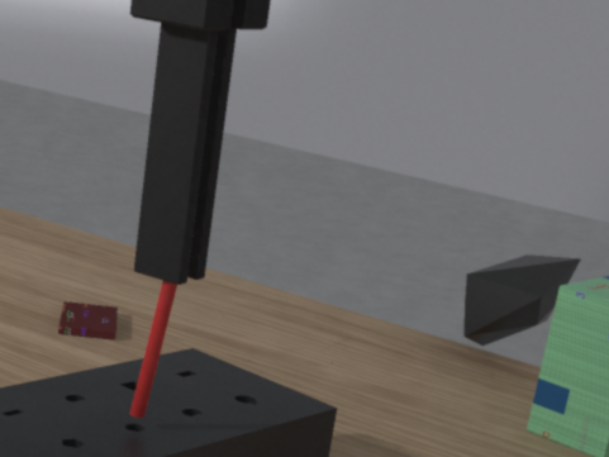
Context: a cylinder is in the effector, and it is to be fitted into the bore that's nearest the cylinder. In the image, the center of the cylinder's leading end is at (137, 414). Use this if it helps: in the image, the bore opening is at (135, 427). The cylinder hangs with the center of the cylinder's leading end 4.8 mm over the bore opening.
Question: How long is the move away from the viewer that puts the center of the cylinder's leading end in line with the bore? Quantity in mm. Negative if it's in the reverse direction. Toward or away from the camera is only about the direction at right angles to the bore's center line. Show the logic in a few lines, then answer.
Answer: Bottom at (137, 414), bore at (135, 427)
Gap along the axis ≈ 4.8 mm
Pushed straight in, it lands at (135, 427)
Its miss has a component of 0.3 px away from the viewer
Scale that way ≈ 1.0 px/mm
Offset = 0.3 / 1.0 = 0.3 mm
So: -0.3

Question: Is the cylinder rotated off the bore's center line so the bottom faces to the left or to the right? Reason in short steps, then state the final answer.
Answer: Bottom at (137, 414)
50 mm back along its center line: (169, 285)
If it were straight, that would be at (152, 281)
The difference has a component of 17.3 px to the right
At about 2.87 px/mm, that's 17.3 / 2.87 = 6.0 mm
Its top leans asin(6.0 / 50) = 7° that way, so its bottom points to the left
So: left

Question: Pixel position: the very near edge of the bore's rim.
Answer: (134, 430)

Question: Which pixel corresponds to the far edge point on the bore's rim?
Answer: (135, 423)

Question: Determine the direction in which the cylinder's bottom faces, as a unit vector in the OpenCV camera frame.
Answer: [-0.24, 0.90, 0.38]
